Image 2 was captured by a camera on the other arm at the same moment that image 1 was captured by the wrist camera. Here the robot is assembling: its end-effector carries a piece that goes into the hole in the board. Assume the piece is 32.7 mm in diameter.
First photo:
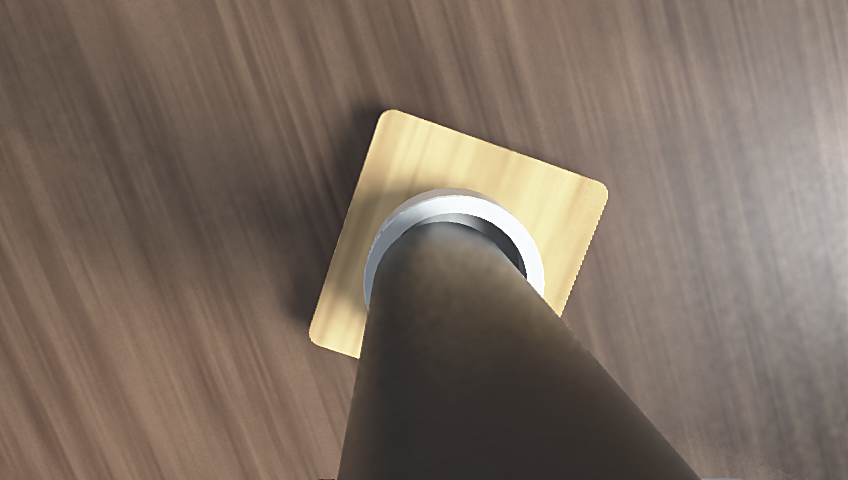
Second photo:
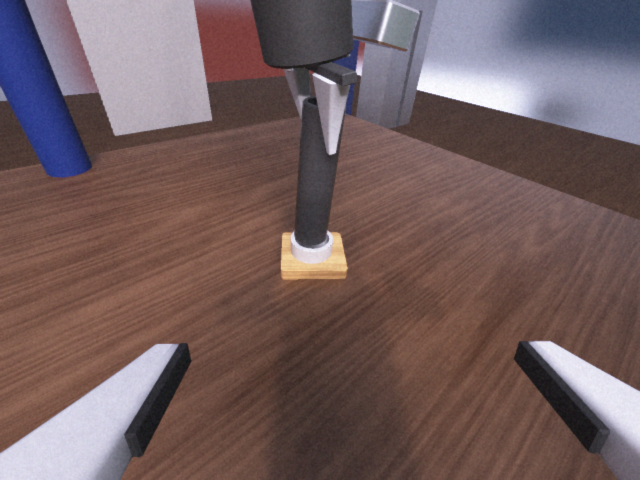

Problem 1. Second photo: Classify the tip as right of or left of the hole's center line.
left
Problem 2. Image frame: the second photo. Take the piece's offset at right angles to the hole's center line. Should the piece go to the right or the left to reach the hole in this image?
The right
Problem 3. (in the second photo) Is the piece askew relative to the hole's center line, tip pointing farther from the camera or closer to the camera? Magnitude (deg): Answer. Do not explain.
farther, 1°
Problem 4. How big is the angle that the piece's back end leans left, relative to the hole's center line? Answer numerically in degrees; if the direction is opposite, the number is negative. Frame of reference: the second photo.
-3
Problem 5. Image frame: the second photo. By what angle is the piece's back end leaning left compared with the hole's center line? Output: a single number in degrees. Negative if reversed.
-3
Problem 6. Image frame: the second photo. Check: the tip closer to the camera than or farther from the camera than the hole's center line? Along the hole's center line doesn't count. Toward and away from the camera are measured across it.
farther
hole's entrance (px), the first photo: [453, 285]
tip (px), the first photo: [443, 291]
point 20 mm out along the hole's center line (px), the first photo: [458, 309]
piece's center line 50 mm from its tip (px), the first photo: [461, 359]
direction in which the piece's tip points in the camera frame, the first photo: [-0.03, -0.15, 0.99]
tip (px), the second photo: [310, 234]
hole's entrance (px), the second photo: [312, 237]
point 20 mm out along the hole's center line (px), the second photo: [312, 221]
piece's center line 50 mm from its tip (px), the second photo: [315, 190]
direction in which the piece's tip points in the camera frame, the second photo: [-0.10, 0.78, 0.62]
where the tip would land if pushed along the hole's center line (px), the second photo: [310, 236]
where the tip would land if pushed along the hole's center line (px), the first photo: [443, 289]
